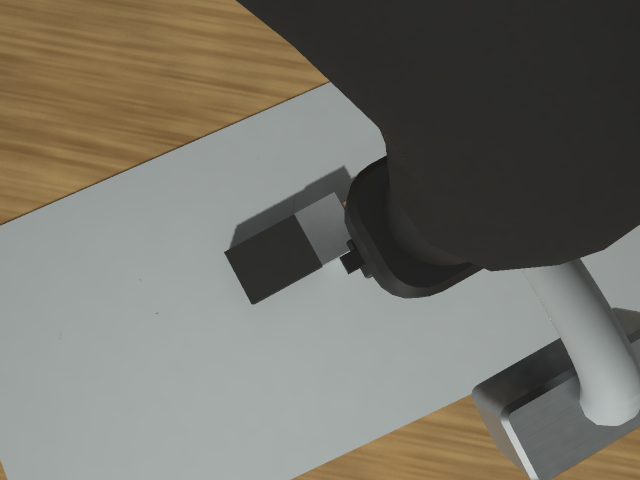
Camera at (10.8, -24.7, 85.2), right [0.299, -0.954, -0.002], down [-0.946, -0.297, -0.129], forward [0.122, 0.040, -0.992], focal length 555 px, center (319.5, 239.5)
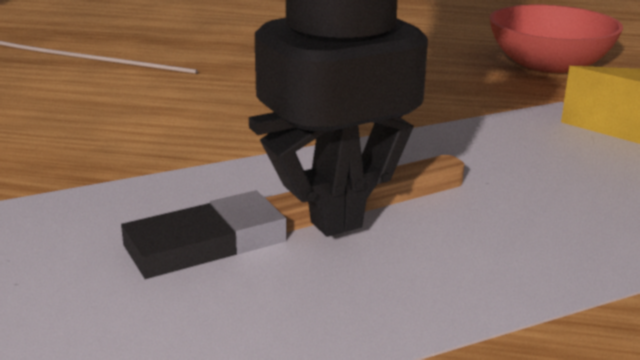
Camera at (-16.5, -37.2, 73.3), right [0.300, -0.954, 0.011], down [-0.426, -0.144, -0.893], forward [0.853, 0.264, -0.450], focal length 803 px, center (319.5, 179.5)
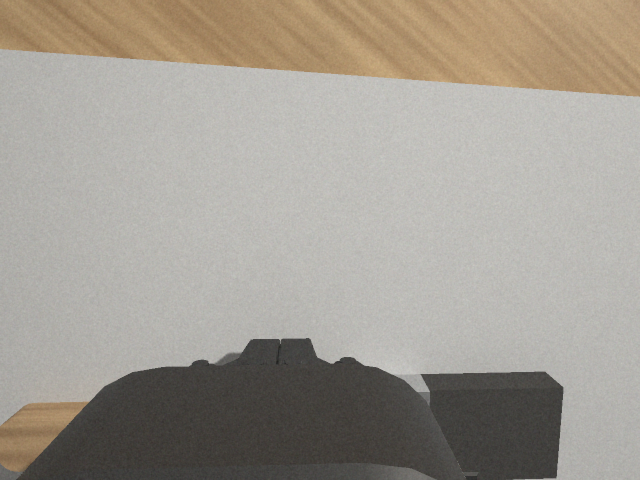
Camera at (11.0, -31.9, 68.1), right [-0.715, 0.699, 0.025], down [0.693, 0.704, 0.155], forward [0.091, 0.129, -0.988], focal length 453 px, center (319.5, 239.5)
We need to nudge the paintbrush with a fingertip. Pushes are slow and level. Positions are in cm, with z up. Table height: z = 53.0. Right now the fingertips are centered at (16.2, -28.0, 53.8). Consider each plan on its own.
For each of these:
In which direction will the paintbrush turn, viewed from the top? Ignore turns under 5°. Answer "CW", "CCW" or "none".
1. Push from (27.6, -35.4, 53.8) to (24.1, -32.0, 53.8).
none
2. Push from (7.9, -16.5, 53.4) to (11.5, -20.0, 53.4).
none
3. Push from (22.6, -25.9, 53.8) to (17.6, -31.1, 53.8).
CW
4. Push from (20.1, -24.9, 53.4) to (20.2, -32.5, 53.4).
CW
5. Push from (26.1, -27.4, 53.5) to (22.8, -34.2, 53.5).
CW
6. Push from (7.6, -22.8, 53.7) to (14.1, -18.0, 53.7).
CW
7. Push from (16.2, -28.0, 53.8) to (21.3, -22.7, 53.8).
CCW
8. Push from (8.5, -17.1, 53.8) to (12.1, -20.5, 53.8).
none
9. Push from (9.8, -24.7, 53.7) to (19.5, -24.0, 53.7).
CW
